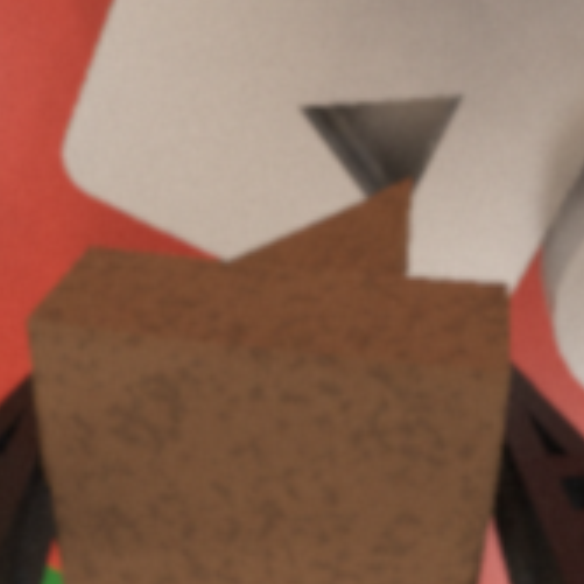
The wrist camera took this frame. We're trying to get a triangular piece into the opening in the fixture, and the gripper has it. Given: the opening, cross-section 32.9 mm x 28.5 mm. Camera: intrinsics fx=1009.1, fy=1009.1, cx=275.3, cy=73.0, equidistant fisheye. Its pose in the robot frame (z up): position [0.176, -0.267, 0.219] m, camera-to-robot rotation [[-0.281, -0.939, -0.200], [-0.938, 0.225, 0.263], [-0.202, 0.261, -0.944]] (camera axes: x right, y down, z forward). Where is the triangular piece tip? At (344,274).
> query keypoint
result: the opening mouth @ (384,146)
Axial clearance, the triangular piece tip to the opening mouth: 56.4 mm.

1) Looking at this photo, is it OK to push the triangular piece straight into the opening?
Not yet. Twist the triangular piece 22.5 degrees clockwise, as seen from its back end. Then slide it straight in.
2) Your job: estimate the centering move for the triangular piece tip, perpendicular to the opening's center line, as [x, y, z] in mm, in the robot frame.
[0.0, 0.0, 0.0]
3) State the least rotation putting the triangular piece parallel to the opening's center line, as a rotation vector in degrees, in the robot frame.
[0, 0, 0]
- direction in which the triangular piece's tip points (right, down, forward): [0.20, -0.26, 0.94]
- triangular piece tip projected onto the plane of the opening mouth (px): (384,146)
